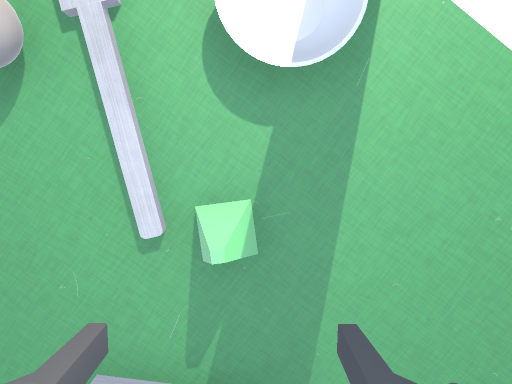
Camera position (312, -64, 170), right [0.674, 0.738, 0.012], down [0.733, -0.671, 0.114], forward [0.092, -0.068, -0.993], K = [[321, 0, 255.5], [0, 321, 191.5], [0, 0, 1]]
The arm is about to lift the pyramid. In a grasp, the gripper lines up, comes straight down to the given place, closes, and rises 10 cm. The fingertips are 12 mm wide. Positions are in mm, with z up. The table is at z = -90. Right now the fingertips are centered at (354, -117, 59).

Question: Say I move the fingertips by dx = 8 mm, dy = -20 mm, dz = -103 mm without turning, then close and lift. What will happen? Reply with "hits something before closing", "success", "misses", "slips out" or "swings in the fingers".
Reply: misses

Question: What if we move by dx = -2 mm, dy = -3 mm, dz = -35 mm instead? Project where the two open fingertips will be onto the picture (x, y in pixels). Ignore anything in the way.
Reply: (134, 296) and (311, 297)

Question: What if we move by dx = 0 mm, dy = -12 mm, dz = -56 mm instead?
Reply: (138, 293) and (293, 294)

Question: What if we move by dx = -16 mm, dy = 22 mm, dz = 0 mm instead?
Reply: (118, 267) and (353, 268)

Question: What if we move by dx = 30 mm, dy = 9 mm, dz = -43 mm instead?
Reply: (201, 319) and (367, 320)
